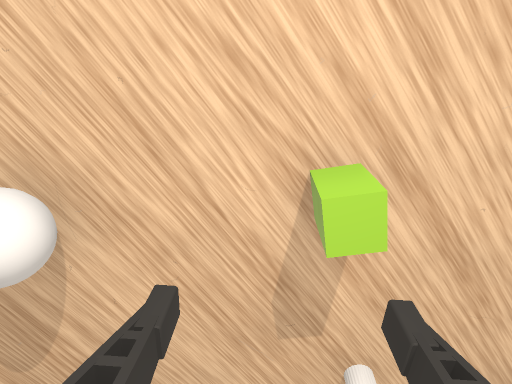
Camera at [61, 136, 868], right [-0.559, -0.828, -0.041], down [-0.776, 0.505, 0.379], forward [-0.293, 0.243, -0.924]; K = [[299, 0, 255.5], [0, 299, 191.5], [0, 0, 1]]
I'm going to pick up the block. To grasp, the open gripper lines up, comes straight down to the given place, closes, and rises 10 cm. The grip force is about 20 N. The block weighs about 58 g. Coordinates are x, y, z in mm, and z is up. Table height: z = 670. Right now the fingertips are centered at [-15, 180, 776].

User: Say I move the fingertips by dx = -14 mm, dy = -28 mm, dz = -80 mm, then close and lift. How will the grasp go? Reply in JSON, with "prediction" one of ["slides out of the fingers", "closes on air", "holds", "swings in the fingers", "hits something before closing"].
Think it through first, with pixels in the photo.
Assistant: Open fingertips: [262, 207] and [390, 214]
Their height above the table: 26 mm
Way in: clear.
The fingers overlap it by 25 mm from their tips.
Width at the pads: 34 mm
Once gripped, the pads press on it head-on.
Weight: about 58 g
Center of mass: [344, 206], 3 mm horizontally from the middle of where it's gripped
The pads can hold that.
Answer: {"prediction": "holds"}

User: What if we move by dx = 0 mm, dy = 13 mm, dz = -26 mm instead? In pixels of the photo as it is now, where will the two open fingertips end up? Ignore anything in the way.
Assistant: [174, 273] and [339, 283]

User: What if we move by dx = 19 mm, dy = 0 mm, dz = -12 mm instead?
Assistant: [158, 248] and [352, 260]

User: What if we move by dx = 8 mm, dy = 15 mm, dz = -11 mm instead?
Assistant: [148, 285] and [334, 297]

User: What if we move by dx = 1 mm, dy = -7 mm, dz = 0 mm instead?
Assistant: [190, 291] and [398, 304]
